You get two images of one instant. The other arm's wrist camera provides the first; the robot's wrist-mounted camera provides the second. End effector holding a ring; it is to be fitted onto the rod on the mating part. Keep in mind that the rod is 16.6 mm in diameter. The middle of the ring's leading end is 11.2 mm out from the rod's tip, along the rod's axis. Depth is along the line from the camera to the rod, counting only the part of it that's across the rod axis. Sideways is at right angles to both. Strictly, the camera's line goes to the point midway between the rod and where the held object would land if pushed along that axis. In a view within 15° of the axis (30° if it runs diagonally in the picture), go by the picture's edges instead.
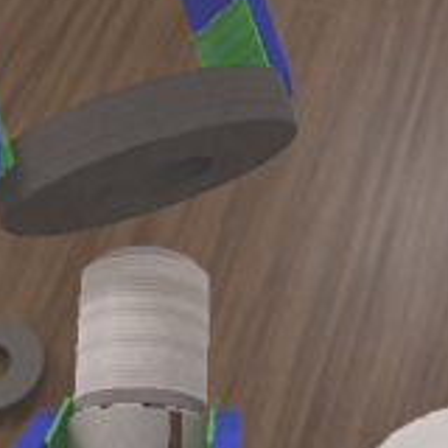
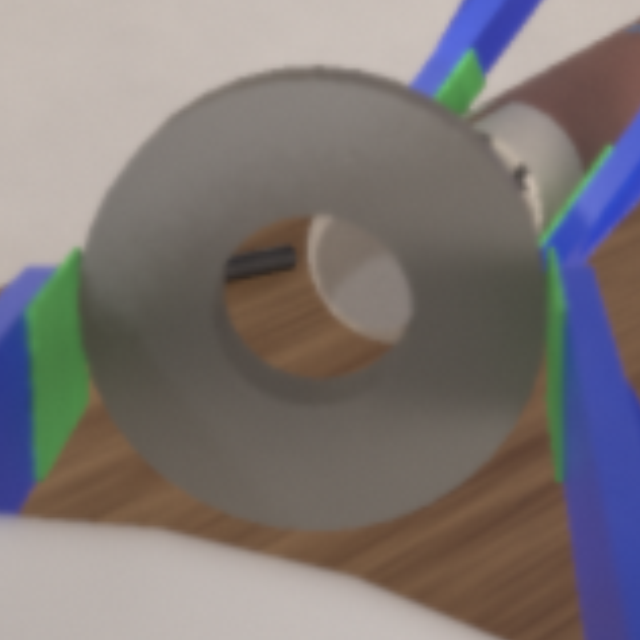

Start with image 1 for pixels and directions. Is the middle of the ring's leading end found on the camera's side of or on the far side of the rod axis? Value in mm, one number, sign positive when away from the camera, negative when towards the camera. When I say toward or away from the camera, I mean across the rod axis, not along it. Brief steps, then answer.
Image 1: leading end at (152, 182), rod at (146, 265)
Image 2: leading end at (319, 287), rod at (372, 269)
Let g be the gap along the axis, d the offset away from image 1's camera, and s the offset to the right in image 1
s ≈ 0.4 mm
In image 1 it looks 11.0 mm out along the axis: 0.92 g - 0.38 d = 11.0
In image 2 it looks 5.0 mm out along the axis: 0.55 g + 0.73 d + 0.4 s = 5.0
Solving: g = 11.2 mm, d = -1.8 mm
=> -1.8

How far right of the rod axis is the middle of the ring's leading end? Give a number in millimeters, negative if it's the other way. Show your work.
Leading end at (152, 182), rod at (146, 265)
Gap along the axis ≈ 11.2 mm
Pushed straight on, it lands at (149, 260)
Its miss has a component of 3.1 px right
Scale that way ≈ 7.71 px/mm
Offset = 3.1 / 7.71 = 0.4 mm
=> 0.4

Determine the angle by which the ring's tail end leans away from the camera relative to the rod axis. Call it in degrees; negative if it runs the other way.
-13
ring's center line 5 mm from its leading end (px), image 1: (140, 146)
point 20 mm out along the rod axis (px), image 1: (151, 129)
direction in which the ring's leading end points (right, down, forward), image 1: [0.33, 0.94, -0.07]
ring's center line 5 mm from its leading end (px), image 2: (314, 304)
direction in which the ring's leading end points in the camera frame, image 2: [0.01, -0.23, 0.97]
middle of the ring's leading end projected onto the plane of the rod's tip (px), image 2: (375, 251)

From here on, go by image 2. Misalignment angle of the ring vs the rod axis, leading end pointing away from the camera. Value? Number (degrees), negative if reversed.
22

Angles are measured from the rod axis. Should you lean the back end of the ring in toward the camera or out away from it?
away
